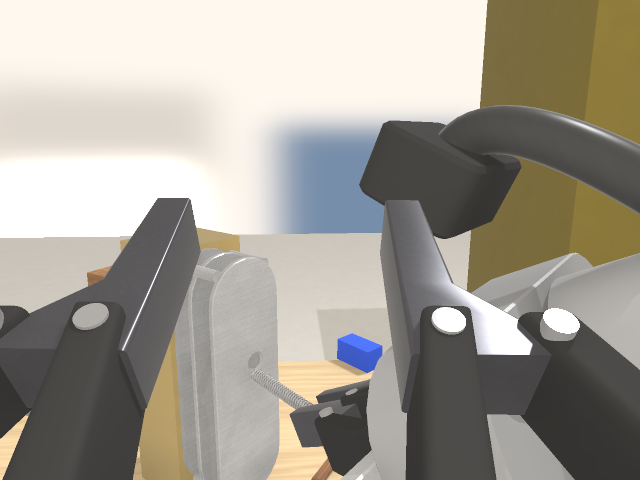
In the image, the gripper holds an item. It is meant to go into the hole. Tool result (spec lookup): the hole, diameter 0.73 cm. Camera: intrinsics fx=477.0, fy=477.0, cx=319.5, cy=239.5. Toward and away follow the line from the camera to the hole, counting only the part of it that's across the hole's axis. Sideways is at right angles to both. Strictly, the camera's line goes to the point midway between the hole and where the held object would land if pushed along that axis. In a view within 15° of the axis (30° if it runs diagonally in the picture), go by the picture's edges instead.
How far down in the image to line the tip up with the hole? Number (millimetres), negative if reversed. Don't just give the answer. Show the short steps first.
Tip at (255, 373), hole at (255, 361)
Gap along the axis ≈ 2.6 mm
Pushed straight in, it lands at (251, 372)
Its miss has a component of 11.1 px down in the image
Scale that way ≈ 2.25 px/mm
Offset = 11.1 / 2.25 = 4.9 mm
Final answer: -4.9

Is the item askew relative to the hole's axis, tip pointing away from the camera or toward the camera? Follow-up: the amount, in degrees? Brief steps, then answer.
Tip at (255, 373)
20 mm back along its center line: (286, 395)
If it were straight, that would be at (287, 388)
The difference has a component of 2.4 px away from the camera
At about 1.37 px/mm, that's 2.4 / 1.37 = 1.8 mm
Its tail end leans asin(1.8 / 20) = 5° that way, so its tip points toward the camera
Final answer: Toward, 5 deg

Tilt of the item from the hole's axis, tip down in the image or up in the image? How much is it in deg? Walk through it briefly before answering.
Tip at (255, 373)
20 mm back along its center line: (286, 395)
If it were straight, that would be at (287, 388)
The difference has a component of 6.6 px down in the image
At about 2.42 px/mm, that's 6.6 / 2.42 = 2.7 mm
Its tail end leans asin(2.7 / 20) = 8° that way, so its tip points up in the image
Final answer: Up, 8 deg
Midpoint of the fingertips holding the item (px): (314, 417)
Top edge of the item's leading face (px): (258, 368)
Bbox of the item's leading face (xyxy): [250, 368, 260, 379]
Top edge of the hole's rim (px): (259, 354)
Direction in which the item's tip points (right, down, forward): [-0.76, -0.30, 0.58]
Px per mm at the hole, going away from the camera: 1.4
